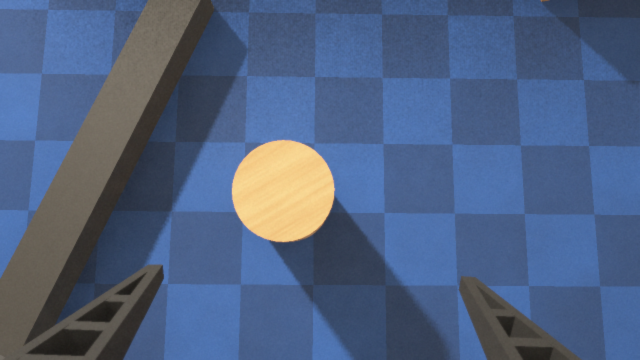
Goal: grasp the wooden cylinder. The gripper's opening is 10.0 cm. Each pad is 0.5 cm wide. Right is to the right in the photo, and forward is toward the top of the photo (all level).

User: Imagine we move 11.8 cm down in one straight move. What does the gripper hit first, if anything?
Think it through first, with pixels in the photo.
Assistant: Path of the gripper's tip: [312, 277] to [312, 261]
Height above the table: 9.8 cm to -2.0 cm
After 9.7 cm, a finger hits the table at [402, 270].
Answer: The table

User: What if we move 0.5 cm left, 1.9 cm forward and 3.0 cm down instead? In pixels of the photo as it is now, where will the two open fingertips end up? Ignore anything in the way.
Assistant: [177, 219] and [420, 229]

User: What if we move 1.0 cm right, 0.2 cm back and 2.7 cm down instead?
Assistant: [212, 271] and [463, 281]
